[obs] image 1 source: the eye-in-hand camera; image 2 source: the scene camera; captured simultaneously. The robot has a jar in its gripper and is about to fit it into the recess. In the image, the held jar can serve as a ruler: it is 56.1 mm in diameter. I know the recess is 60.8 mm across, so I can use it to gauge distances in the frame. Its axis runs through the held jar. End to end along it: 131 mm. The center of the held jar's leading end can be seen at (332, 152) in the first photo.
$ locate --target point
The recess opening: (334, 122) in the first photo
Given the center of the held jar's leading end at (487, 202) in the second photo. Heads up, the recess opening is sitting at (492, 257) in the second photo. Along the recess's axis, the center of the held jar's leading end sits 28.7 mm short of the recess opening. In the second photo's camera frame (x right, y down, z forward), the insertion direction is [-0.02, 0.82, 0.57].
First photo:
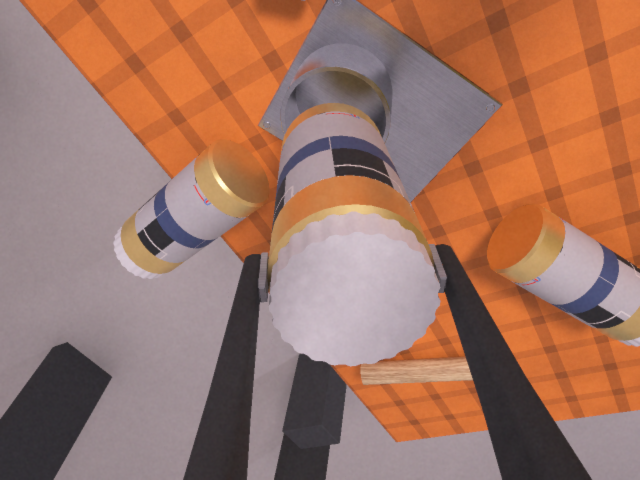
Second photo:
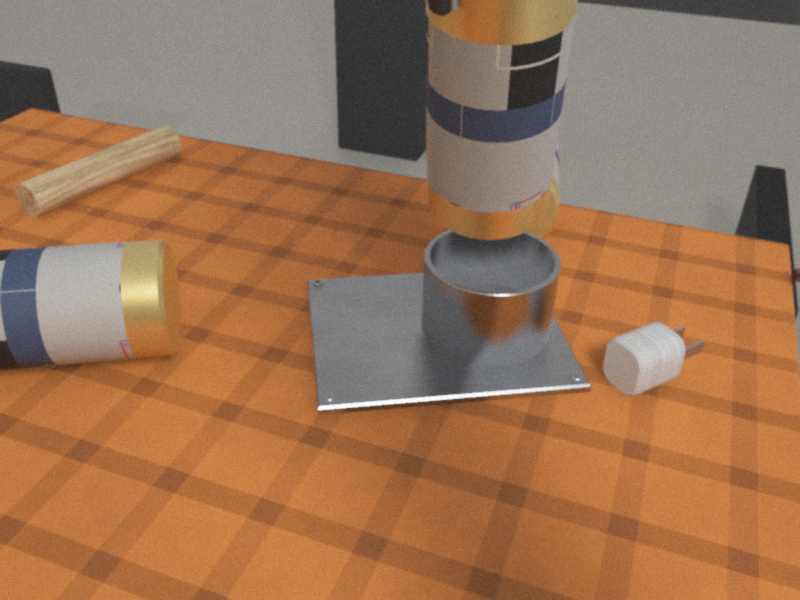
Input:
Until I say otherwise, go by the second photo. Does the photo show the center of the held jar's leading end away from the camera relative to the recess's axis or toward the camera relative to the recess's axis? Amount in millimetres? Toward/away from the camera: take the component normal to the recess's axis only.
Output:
Away, 1.5 mm
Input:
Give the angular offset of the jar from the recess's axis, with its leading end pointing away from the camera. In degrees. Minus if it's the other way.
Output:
12.9
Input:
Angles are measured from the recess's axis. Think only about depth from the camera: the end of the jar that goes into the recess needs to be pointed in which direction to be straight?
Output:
Toward the camera
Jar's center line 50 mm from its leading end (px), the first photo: (337, 192)
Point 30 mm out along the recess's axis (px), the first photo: (327, 146)
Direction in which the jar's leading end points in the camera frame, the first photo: [-0.03, -0.53, 0.85]
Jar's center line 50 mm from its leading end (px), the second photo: (493, 110)
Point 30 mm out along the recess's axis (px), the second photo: (497, 201)
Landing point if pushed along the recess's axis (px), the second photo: (482, 254)
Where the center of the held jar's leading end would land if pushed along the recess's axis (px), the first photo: (338, 129)
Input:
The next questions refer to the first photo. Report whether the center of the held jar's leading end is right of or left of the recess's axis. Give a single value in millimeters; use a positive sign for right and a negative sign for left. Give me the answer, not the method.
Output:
3.2
